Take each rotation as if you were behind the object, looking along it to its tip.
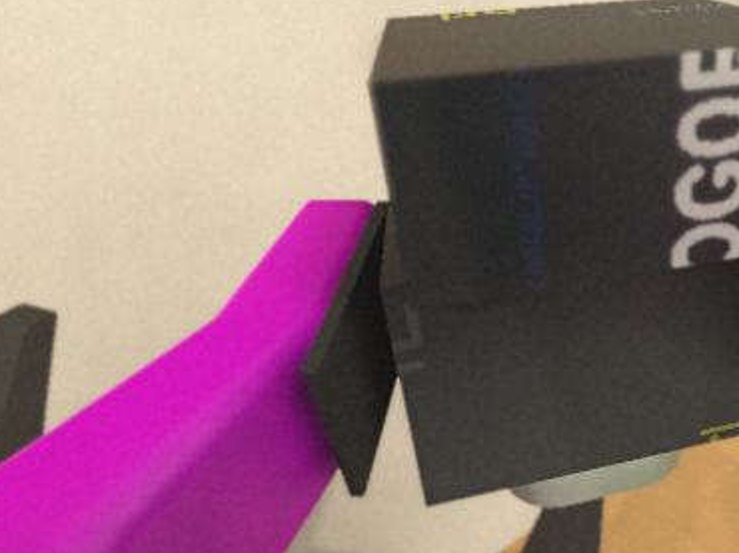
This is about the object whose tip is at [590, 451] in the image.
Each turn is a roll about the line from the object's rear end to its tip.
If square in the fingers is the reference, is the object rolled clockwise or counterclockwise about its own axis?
Counterclockwise
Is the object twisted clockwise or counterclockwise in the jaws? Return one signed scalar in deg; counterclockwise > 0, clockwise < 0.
13
